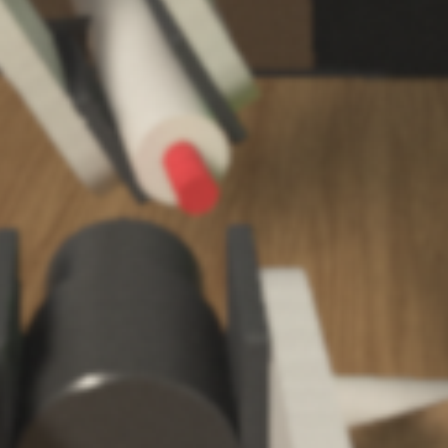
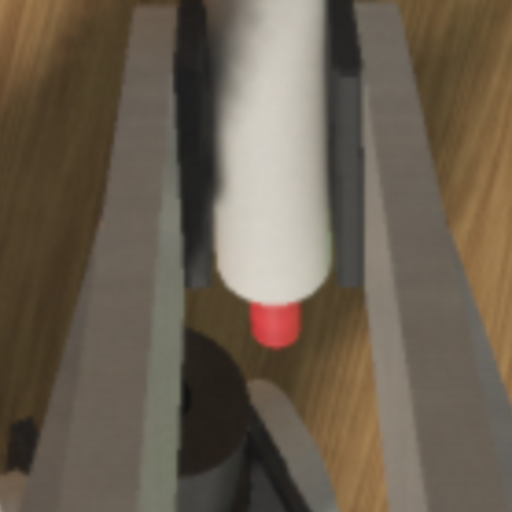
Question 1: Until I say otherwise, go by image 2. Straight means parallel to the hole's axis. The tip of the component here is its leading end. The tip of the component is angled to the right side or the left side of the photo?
It is angled to the right side.
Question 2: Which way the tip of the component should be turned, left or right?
It should be turned to the left.
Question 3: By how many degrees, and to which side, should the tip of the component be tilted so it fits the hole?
10° to the left
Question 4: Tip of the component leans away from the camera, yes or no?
Yes
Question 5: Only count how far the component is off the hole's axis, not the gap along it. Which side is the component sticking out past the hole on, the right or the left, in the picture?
right
